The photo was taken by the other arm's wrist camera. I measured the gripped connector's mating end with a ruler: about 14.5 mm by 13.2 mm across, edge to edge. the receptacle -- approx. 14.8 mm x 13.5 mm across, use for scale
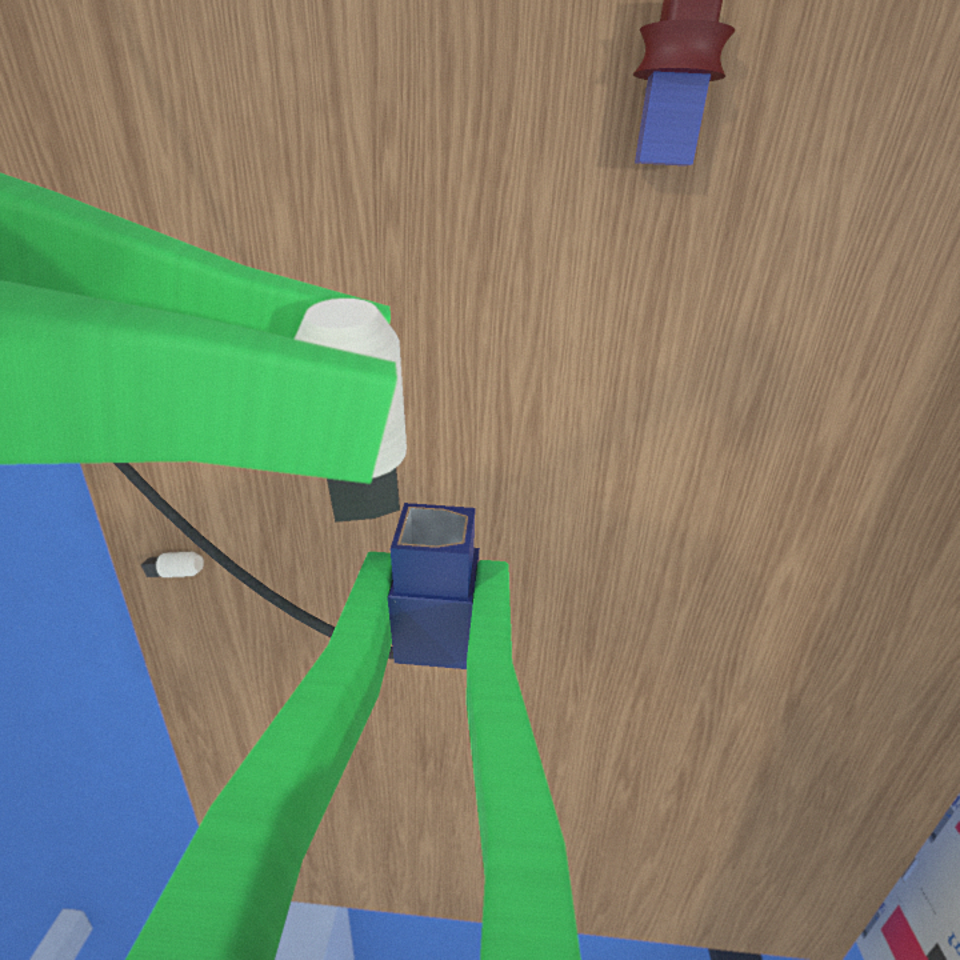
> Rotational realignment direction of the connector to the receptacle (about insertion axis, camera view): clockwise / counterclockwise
clockwise
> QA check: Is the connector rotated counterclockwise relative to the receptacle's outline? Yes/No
Yes
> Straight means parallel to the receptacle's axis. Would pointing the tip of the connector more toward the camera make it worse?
No
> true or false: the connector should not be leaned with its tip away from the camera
true
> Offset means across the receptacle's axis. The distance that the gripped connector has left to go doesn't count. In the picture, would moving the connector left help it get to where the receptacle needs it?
No
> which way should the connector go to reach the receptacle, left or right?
right
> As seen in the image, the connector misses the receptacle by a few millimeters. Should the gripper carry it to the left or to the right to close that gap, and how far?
To the right, 15.5 mm
